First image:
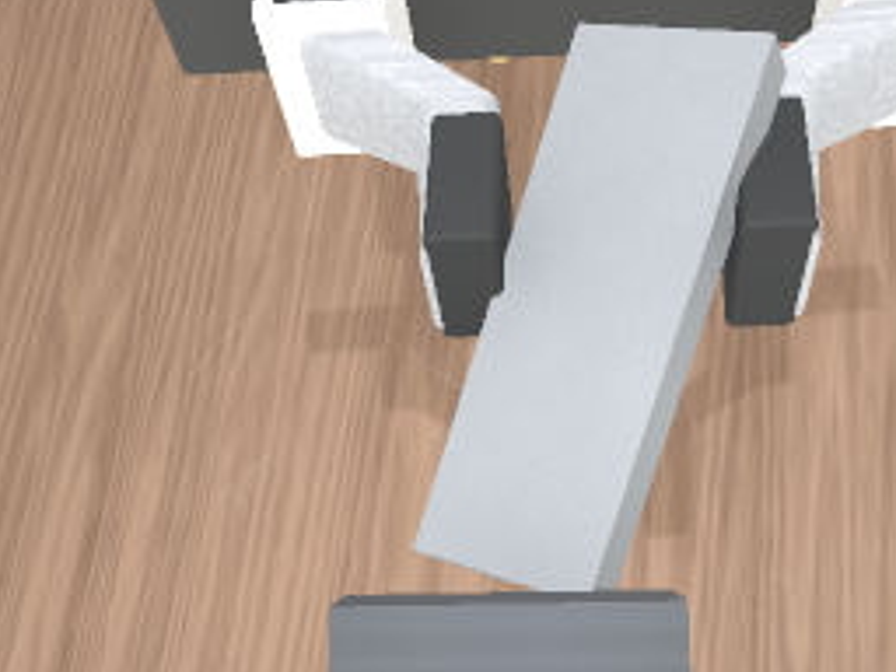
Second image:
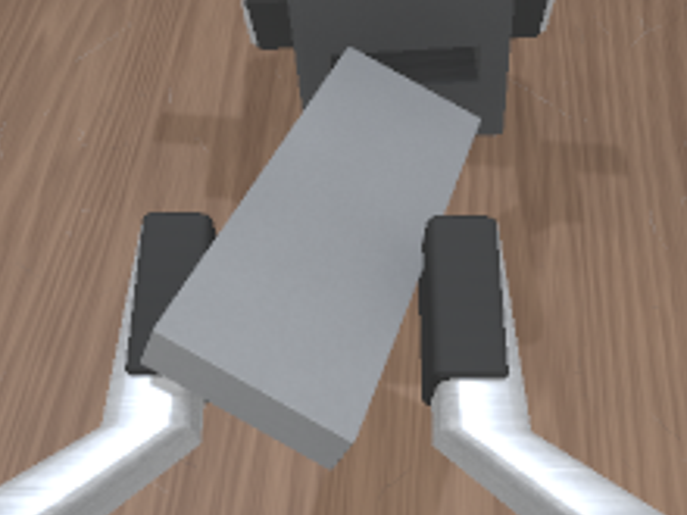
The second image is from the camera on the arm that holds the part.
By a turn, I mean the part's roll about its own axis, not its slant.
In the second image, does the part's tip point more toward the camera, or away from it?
away
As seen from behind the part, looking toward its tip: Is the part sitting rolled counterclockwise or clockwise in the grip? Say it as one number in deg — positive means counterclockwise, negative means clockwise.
-22
